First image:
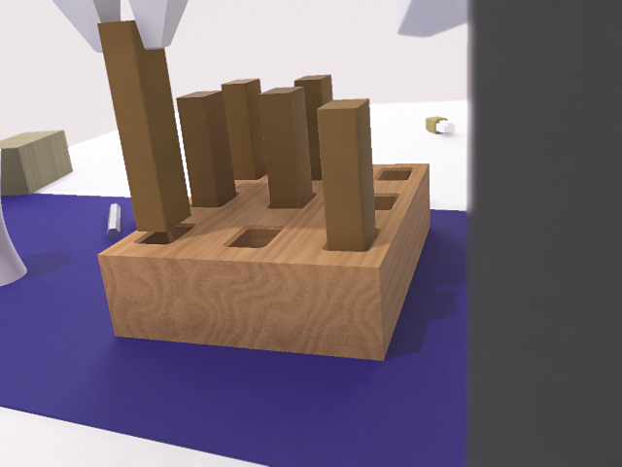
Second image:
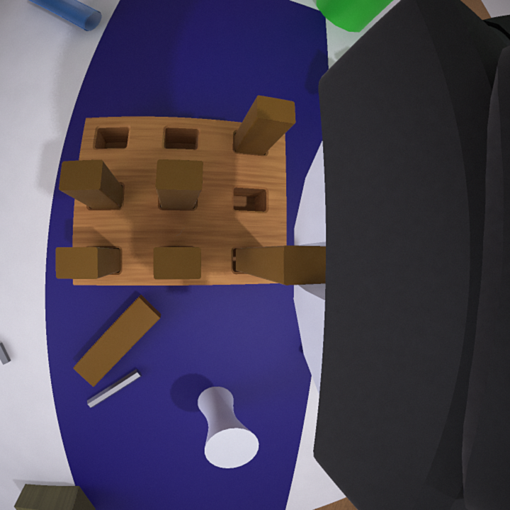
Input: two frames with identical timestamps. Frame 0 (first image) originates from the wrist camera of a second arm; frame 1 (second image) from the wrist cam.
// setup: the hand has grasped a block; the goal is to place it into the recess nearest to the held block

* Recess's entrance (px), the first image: [165, 233]
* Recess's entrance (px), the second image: [250, 260]
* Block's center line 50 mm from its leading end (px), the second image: [281, 262]
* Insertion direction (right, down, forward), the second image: [-0.28, -0.01, 0.96]
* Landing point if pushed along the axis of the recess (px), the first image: [166, 233]
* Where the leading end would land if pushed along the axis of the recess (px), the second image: [250, 259]
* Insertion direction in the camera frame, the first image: [0.08, 0.94, 0.34]
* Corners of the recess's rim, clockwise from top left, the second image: [233, 248], [266, 248], [266, 271], [233, 272]
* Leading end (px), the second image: [252, 259]
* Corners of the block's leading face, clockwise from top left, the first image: [136, 231], [163, 214], [192, 214], [167, 232]
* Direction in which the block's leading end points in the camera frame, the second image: [-0.28, -0.01, 0.96]
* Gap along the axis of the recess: 4.5 mm
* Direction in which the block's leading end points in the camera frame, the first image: [0.08, 0.94, 0.34]
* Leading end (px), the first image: [165, 222]
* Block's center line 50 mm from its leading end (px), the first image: [143, 100]
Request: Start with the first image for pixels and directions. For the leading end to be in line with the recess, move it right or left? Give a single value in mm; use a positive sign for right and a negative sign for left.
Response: -0.4
